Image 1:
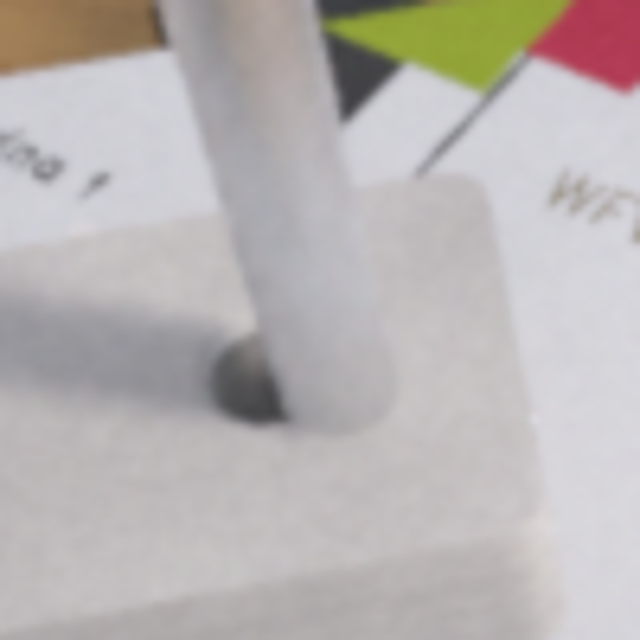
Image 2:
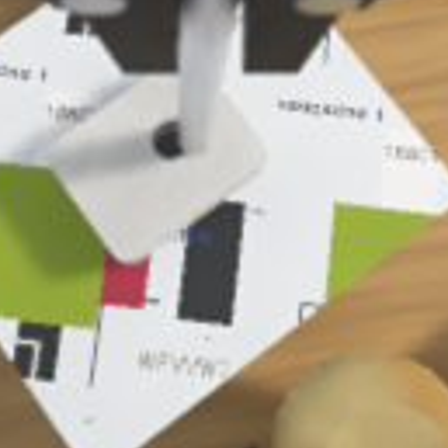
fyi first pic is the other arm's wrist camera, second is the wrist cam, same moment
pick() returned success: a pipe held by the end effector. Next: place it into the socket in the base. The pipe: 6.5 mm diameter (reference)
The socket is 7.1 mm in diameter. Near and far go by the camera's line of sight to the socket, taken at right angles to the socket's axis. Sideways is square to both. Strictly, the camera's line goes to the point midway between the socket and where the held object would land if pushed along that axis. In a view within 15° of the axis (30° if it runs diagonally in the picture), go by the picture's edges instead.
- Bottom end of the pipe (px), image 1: [340, 389]
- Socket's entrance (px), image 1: [269, 365]
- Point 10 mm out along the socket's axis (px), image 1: [226, 245]
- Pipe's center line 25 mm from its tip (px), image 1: [251, 55]
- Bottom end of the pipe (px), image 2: [195, 138]
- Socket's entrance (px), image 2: [170, 138]
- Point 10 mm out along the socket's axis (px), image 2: [168, 128]
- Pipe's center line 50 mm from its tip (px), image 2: [202, 68]
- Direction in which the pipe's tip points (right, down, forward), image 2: [-0.04, 0.20, 0.98]
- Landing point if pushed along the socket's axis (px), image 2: [195, 139]
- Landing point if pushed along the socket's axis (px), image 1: [340, 392]

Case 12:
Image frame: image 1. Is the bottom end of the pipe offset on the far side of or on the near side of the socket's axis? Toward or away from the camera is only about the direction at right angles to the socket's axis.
Near side

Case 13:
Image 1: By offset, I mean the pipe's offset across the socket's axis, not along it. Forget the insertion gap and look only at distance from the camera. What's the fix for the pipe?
Move it away from the camera.

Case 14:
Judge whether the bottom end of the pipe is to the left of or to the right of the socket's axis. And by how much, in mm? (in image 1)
Right, 3 mm

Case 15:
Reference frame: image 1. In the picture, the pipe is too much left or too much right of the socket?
Too much right

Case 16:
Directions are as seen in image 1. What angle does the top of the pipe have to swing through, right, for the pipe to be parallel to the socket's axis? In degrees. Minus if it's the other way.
-2

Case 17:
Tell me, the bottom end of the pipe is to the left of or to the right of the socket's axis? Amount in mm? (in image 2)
Right, 5 mm

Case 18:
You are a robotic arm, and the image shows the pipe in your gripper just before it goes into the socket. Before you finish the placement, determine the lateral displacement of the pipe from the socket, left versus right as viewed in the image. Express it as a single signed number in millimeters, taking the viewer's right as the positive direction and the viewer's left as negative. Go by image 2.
+5 mm
